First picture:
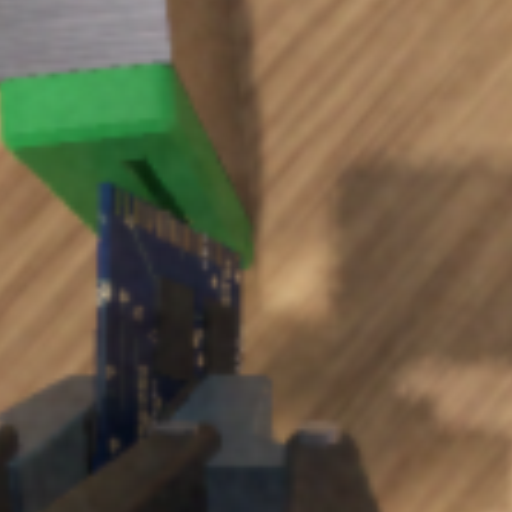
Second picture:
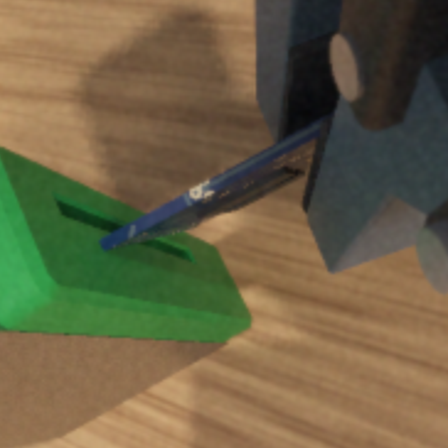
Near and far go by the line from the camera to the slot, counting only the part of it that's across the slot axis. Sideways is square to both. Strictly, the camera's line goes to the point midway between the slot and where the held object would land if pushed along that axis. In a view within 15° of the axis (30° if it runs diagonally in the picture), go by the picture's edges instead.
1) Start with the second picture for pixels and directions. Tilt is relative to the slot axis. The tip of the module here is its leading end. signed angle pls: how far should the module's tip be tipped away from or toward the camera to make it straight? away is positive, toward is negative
-3°

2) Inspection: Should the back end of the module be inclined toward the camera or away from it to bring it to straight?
The back end should be inclined 3° away from the camera.

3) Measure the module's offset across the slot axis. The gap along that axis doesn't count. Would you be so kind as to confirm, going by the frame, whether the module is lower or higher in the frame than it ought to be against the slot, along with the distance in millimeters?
Lower, 1.2 mm

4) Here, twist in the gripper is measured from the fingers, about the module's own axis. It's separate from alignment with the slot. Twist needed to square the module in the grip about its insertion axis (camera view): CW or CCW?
CW

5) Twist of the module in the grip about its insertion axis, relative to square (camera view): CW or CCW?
CCW

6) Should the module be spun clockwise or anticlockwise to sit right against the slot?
clockwise

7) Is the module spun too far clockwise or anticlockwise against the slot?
anticlockwise

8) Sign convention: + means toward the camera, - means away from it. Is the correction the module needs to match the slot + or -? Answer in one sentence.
The correction is +.

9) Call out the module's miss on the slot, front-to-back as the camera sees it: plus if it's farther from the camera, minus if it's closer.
+3.7 mm

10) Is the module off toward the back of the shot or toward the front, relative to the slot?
Toward the back

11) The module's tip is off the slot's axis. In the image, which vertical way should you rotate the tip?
Down
